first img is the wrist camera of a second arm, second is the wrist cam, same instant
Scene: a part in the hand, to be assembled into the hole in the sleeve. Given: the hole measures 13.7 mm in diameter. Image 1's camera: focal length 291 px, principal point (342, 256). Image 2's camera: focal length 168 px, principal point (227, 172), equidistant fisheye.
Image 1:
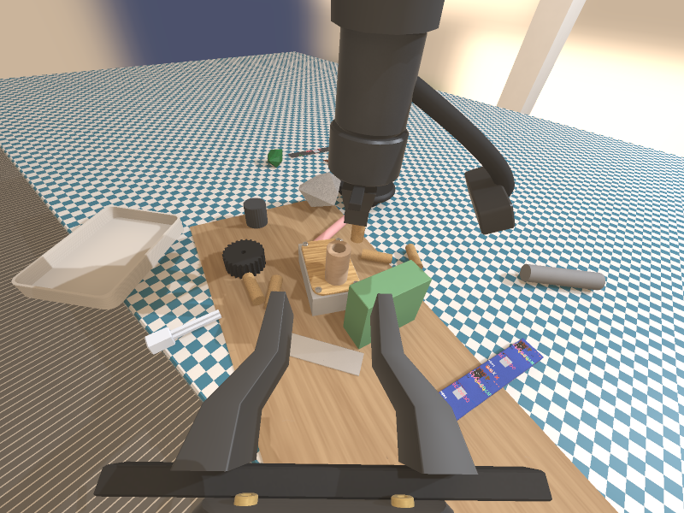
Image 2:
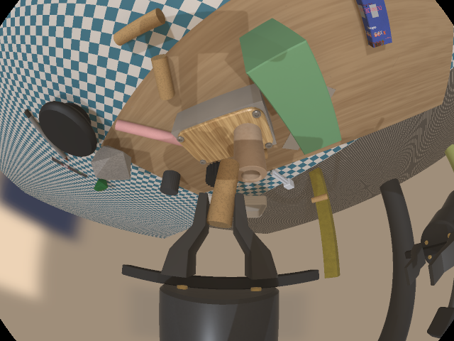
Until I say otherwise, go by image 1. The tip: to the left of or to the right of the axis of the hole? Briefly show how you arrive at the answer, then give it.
Tip at (356, 239), hole at (338, 248)
Gap along the axis ≈ 1.0 mm
Pushed straight in, it lands at (356, 240)
Its miss has a component of 16.7 px to the right
Scale that way ≈ 1.03 px/mm
Offset = 16.7 / 1.03 = 16.2 mm
Final answer: Right
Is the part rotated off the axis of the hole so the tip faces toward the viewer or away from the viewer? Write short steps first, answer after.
Tip at (356, 239)
10 mm back along its center line: (358, 231)
If it were straight, that would be at (358, 231)
The difference has a component of 0.9 px away from the viewer
At about 0.64 px/mm, that's 0.9 / 0.64 = 1.4 mm
Its tail end leans asin(1.4 / 10) = 8° that way, so its tip points toward the viewer
Final answer: Toward
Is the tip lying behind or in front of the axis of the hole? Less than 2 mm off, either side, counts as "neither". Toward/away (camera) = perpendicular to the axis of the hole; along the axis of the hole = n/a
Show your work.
Image 1: tip at (356, 239), hole at (338, 248)
Image 2: tip at (229, 164), hole at (250, 175)
Let g be the gap along the axis, d the offset away from image 1's camera, and s the offset to the right in image 1
s ≈ 16.2 mm
In image 1 it looks 9.8 mm out along the axis: 0.75 g + 0.66 d - 0.03 s = 9.8
In image 2 it looks -12.6 mm across the axis (right is positive): -0.99 d + 0.1 s = -12.6
Solving: g = 1.1 mm, d = 14.4 mm
Final answer: Behind
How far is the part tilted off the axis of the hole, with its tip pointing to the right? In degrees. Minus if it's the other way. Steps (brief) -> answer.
Tip at (356, 239)
10 mm back along its center line: (358, 231)
If it were straight, that would be at (358, 231)
The difference has a component of 0.1 px to the right
At about 1.04 px/mm, that's 0.1 / 1.04 = 0.1 mm
Its tail end leans asin(0.1 / 10) = 1° that way, so its tip points to the left
Final answer: -1
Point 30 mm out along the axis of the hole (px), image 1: (341, 222)
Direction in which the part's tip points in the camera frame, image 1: [-0.10, 0.82, 0.57]
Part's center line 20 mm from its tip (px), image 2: (224, 193)
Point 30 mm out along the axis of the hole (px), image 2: (252, 216)
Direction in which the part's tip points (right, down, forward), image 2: [0.16, -0.85, 0.50]
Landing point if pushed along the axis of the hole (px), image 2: (229, 162)
